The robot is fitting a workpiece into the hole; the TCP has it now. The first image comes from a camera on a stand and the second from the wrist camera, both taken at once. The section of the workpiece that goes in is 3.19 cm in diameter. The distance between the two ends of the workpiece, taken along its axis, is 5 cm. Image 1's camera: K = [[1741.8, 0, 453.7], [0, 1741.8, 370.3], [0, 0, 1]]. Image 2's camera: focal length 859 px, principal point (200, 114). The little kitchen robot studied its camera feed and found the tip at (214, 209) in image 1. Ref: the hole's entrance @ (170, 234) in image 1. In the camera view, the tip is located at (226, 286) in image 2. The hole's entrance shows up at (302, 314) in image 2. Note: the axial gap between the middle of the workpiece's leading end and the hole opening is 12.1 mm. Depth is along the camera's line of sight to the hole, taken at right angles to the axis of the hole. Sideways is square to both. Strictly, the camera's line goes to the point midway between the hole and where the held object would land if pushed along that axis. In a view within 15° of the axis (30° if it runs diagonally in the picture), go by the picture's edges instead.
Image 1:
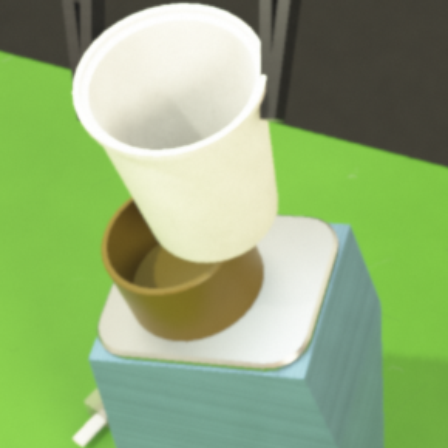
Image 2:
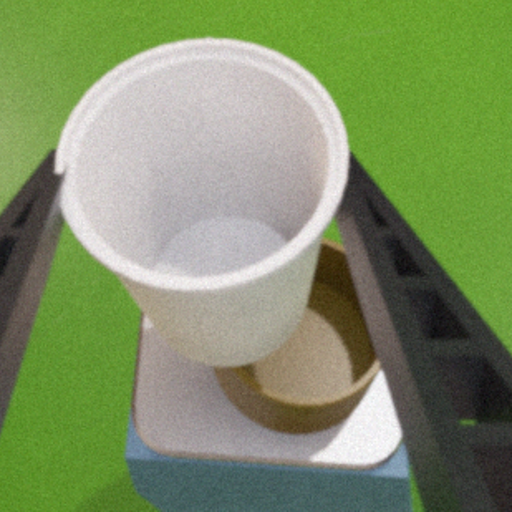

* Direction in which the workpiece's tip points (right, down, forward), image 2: [0.11, 0.57, 0.82]
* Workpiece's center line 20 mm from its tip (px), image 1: (197, 159)
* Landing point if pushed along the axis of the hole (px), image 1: (228, 238)
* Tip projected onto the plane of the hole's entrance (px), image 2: (225, 309)
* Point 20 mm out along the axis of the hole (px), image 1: (144, 185)
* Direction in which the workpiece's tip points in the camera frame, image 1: [0.08, 0.51, 0.85]
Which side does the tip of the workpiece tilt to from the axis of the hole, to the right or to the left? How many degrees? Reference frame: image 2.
Right, 6 deg
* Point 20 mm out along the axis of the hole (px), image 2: (313, 275)
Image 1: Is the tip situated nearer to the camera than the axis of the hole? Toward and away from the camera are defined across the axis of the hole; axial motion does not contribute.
Yes
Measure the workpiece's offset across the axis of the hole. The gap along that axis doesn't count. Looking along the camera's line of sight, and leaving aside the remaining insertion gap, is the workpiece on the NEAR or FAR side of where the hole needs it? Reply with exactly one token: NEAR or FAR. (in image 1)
NEAR
